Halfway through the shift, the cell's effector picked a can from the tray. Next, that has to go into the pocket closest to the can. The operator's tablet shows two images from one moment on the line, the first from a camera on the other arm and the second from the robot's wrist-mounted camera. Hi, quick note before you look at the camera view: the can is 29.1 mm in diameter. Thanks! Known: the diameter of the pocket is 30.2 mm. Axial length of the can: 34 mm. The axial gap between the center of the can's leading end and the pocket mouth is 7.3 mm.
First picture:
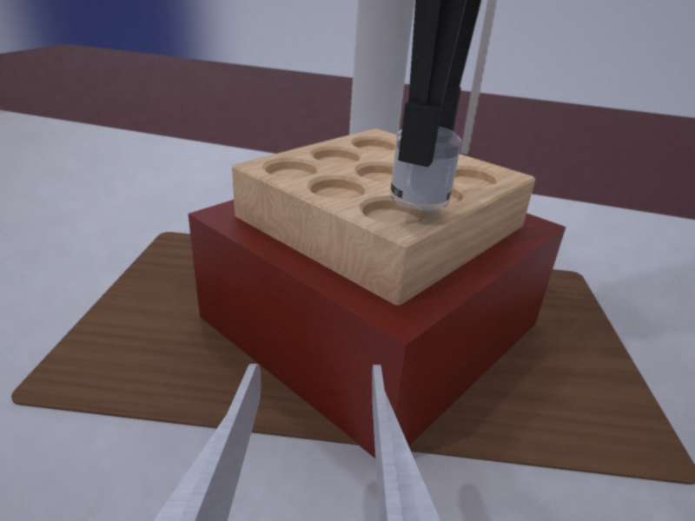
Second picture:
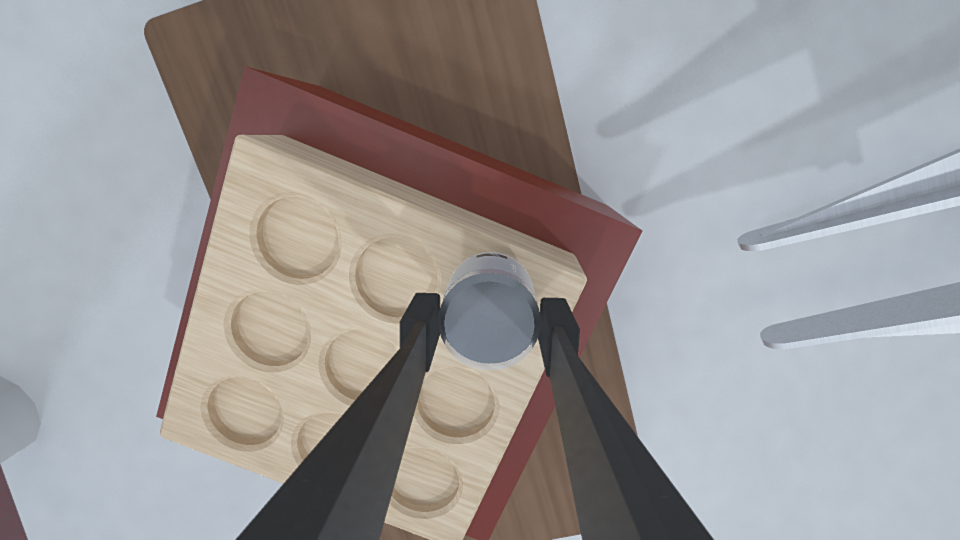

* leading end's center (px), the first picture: (419, 200)
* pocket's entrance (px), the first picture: (392, 209)
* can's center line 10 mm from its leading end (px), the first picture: (422, 181)
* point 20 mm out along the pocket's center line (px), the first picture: (397, 171)
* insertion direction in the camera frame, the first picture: [-0.06, 0.86, 0.51]
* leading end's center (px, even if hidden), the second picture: (490, 292)
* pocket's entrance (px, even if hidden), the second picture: (492, 318)
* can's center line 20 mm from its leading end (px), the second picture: (489, 310)
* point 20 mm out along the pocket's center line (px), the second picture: (490, 340)
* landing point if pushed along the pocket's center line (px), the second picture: (491, 286)
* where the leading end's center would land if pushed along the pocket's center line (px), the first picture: (417, 213)

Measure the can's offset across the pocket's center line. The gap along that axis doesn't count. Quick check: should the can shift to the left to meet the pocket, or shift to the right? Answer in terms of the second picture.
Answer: It should shift to the right.

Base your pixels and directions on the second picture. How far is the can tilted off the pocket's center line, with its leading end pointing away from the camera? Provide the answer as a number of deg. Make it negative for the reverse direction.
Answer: +1.6

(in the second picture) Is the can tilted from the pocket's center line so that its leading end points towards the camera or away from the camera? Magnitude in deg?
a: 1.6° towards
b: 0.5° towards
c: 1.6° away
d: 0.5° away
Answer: c

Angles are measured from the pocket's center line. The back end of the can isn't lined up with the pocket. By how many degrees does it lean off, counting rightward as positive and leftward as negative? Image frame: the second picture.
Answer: +1.7°

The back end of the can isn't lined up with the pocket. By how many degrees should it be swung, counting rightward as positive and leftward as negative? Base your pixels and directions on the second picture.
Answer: -1.7°

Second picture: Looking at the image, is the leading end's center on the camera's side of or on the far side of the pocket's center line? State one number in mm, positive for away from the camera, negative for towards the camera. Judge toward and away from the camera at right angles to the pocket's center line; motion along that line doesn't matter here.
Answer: -12

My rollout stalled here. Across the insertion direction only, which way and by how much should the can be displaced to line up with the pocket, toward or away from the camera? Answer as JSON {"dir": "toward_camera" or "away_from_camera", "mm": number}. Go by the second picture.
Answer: {"dir": "away_from_camera", "mm": 12}

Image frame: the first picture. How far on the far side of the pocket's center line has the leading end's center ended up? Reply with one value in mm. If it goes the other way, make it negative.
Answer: -2

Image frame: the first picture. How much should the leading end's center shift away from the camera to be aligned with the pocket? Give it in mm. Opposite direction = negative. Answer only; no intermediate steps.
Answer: +2

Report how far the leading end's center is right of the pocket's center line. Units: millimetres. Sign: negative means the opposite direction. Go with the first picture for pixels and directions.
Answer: +12
